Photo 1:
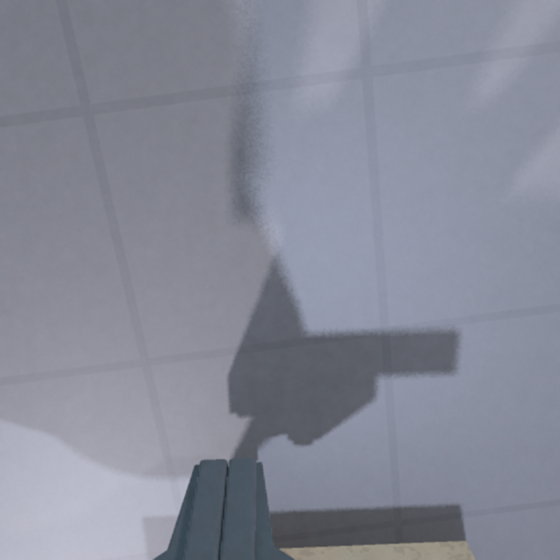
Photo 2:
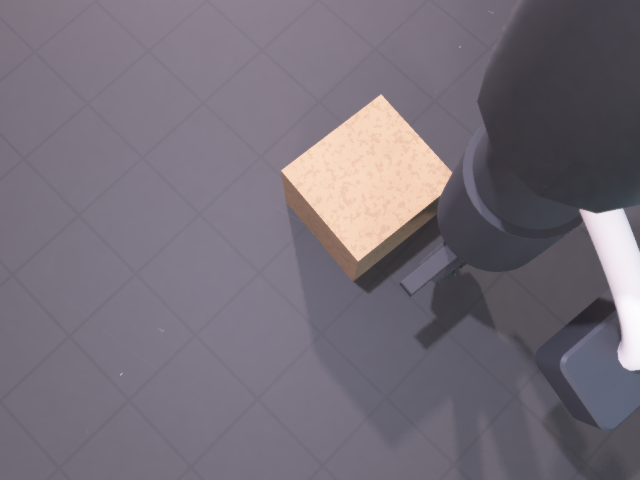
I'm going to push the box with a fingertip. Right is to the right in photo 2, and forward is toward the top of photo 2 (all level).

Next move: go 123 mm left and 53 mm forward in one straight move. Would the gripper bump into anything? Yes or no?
Yes
